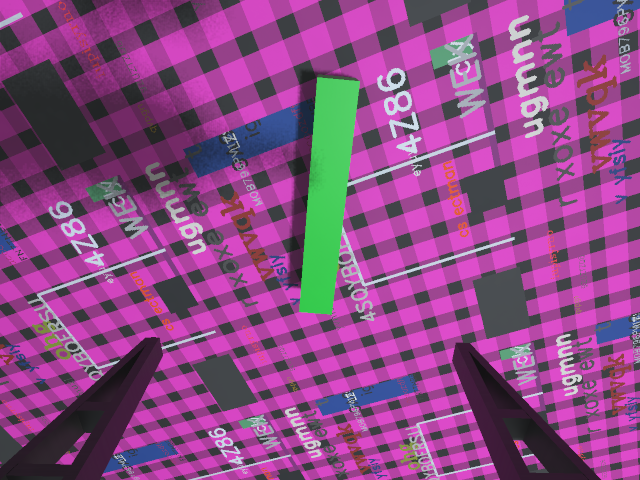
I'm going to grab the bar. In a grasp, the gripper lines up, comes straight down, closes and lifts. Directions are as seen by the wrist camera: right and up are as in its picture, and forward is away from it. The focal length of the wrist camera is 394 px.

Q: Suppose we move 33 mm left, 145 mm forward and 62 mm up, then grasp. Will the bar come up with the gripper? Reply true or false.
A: false

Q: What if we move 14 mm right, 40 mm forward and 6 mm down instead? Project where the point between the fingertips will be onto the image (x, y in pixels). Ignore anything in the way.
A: (346, 336)

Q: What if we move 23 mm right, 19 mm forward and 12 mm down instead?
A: (378, 370)

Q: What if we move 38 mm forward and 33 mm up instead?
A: (310, 234)

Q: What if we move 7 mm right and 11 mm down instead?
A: (331, 388)

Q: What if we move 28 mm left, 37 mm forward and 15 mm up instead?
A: (235, 281)

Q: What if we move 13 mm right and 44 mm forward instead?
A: (344, 318)

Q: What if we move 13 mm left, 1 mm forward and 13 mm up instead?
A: (263, 303)

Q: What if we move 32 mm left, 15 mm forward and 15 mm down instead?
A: (210, 381)
